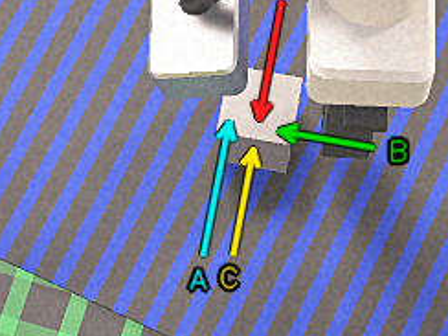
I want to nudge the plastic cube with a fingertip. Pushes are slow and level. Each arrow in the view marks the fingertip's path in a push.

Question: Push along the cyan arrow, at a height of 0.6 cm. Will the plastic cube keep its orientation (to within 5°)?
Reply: No
